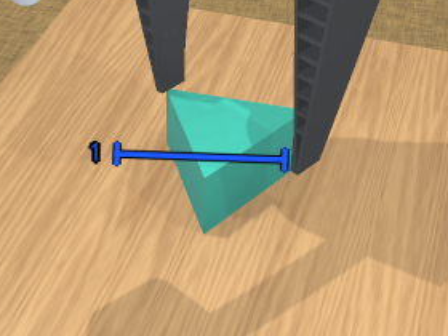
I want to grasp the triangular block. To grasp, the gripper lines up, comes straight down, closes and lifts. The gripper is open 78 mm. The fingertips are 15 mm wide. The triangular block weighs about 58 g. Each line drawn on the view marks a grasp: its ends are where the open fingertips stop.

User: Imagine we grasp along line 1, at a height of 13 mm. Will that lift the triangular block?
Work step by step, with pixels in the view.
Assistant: Open fingertips: (116, 153) and (284, 159)
Way in: a finger hits the triangular block at (290, 121).
Answer: No
